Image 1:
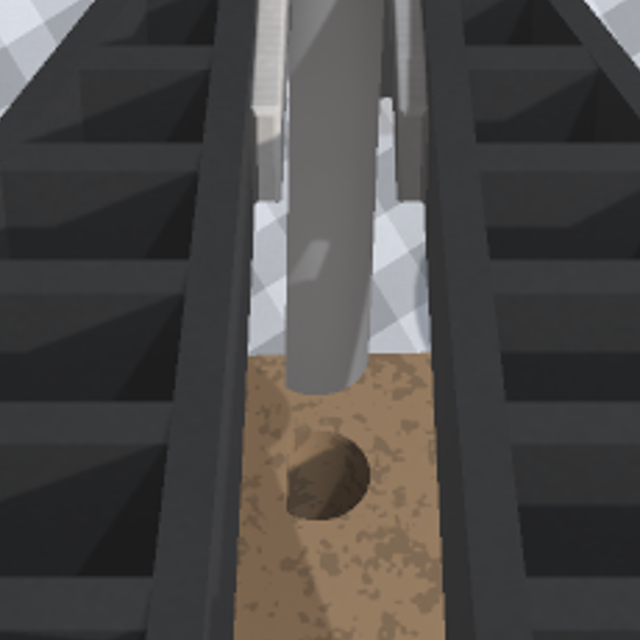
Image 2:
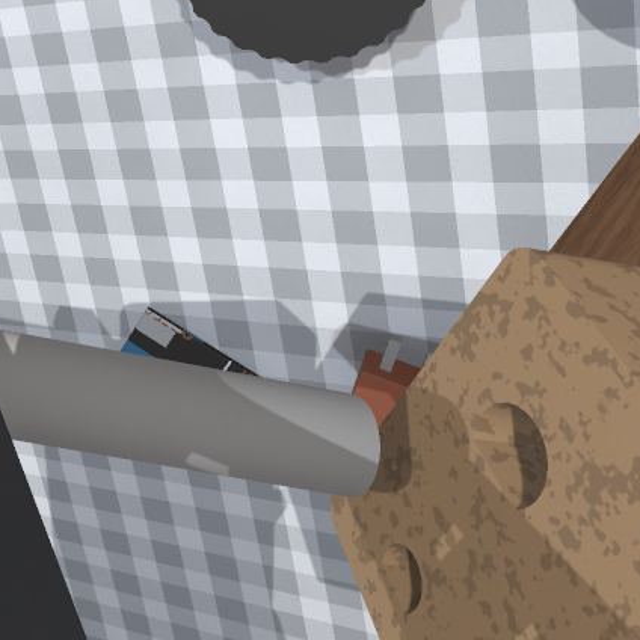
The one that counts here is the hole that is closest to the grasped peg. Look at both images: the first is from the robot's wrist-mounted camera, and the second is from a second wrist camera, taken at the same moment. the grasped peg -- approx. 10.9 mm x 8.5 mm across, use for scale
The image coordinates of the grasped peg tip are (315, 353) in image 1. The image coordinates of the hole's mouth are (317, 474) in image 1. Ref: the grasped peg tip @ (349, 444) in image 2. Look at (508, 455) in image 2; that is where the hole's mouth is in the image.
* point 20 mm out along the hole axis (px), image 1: (316, 343)
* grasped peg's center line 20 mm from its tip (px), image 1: (319, 203)
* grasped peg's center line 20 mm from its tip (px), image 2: (179, 414)
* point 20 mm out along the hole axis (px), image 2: (346, 433)
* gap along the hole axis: 20.1 mm
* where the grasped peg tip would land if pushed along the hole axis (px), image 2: (514, 466)
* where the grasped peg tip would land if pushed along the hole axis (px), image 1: (317, 485)
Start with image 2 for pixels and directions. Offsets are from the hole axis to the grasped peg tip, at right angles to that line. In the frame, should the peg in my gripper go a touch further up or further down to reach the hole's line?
up
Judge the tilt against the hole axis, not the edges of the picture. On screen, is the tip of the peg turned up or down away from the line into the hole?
down
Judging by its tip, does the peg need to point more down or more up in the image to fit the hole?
up
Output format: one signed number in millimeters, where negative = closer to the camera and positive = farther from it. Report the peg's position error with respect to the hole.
-0.8
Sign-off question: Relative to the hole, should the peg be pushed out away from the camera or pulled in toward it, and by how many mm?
Out away from the camera, 0.8 mm
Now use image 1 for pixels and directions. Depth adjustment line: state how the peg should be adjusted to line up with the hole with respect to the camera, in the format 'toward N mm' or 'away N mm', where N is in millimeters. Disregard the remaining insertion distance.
away 1.4 mm
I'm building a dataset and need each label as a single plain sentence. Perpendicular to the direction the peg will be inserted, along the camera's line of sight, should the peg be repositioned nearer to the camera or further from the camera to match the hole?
It should be repositioned further from the camera.
